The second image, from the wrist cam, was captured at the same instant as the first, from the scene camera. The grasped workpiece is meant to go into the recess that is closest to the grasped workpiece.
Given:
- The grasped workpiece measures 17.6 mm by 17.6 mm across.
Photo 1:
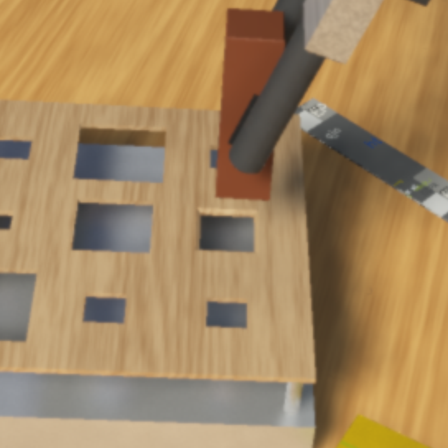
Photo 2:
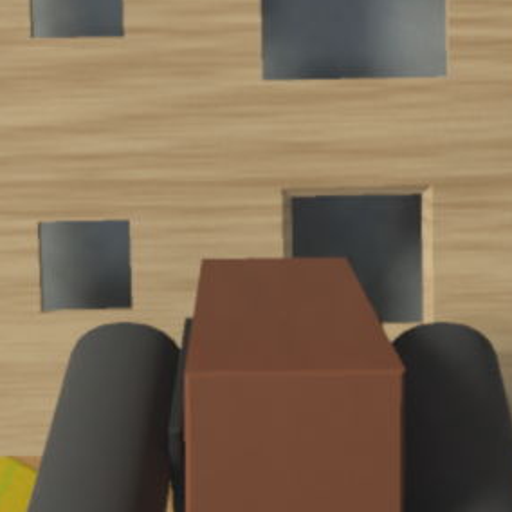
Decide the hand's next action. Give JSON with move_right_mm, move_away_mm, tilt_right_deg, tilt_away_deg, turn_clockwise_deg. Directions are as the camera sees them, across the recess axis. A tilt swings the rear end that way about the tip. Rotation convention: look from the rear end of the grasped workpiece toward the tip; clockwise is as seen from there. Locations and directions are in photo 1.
{"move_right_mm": -3.9, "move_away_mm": 11.5, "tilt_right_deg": 0, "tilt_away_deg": -3, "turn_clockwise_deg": -1}
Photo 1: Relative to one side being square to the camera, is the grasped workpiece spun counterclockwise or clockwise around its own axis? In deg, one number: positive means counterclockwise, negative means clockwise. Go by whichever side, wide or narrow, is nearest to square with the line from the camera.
2.2
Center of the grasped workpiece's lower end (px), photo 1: [242, 183]
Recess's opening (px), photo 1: [227, 230]
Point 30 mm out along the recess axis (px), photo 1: [232, 164]
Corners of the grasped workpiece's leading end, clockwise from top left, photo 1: [216, 165], [269, 168], [269, 201], [215, 198]
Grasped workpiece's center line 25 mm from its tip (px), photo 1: [247, 121]
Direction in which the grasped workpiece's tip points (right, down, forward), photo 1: [-0.07, 0.80, 0.60]
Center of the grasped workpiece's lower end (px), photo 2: [273, 328]
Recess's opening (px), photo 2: [358, 261]
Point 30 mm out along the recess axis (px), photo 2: [367, 297]
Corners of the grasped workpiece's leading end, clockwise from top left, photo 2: [201, 258], [345, 257], [344, 397], [202, 399]
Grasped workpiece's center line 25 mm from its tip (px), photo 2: [280, 375]
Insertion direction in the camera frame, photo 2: [0.00, -0.10, 1.00]
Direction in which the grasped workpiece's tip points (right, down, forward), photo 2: [-0.05, -0.09, 0.99]
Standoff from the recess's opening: 31.9 mm
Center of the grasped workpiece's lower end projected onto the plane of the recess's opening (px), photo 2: [278, 284]
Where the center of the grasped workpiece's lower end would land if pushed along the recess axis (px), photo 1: [236, 253]
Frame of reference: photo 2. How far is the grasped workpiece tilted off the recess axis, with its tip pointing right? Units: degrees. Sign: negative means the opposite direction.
-2.7
